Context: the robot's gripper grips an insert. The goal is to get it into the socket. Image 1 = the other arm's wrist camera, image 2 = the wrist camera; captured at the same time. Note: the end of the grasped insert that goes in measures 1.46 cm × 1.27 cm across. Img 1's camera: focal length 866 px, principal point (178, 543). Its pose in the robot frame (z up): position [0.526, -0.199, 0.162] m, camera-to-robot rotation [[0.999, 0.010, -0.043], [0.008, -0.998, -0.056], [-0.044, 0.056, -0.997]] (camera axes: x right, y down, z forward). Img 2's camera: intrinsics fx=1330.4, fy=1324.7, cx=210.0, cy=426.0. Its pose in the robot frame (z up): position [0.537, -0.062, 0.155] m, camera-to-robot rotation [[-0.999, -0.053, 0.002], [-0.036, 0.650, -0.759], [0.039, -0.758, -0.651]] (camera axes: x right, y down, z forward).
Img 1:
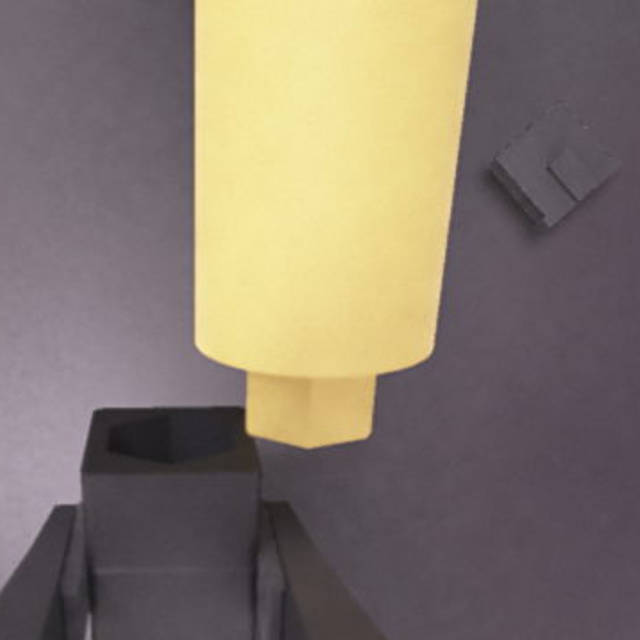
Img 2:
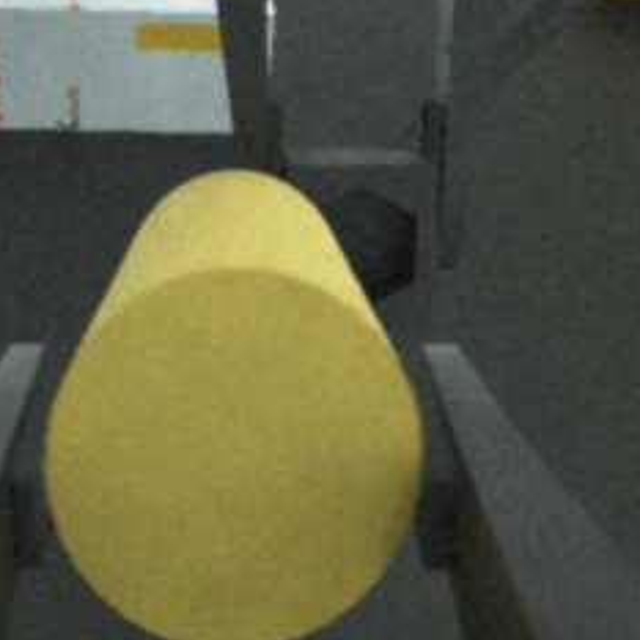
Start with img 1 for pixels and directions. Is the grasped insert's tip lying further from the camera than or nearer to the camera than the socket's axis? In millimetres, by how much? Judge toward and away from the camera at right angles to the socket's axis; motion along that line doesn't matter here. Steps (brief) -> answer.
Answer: Tip at (307, 424), socket at (170, 437)
Gap along the axis ≈ 0.1 mm
Pushed straight in, it lands at (307, 425)
Its miss has a component of 13.3 px further from the camera
Scale that way ≈ 3.32 px/mm
Offset = 13.3 / 3.32 = 4.0 mm
Final answer: 4.0 mm further

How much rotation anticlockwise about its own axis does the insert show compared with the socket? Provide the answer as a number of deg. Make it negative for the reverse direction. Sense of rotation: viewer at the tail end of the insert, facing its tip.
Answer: -8
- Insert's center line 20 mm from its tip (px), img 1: (319, 227)
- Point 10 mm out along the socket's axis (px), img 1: (168, 341)
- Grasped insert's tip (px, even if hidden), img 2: (233, 274)
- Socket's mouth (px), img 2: (359, 249)
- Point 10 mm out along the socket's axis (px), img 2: (368, 263)
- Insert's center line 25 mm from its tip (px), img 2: (233, 316)
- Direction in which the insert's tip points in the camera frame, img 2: [0.02, -0.28, 0.96]
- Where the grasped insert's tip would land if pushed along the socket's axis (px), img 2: (233, 273)

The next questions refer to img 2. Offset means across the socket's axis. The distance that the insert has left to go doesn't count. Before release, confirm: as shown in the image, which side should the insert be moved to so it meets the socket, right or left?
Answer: Right

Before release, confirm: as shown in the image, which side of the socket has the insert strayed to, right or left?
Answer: Left
